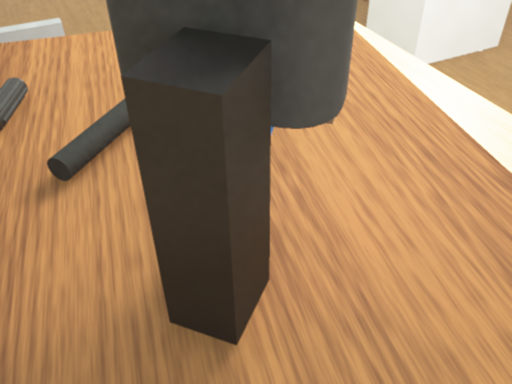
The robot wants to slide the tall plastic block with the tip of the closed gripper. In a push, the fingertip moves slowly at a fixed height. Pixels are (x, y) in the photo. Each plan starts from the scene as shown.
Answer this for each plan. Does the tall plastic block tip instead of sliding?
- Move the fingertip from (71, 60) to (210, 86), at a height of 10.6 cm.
Yes
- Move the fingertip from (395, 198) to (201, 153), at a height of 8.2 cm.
Yes
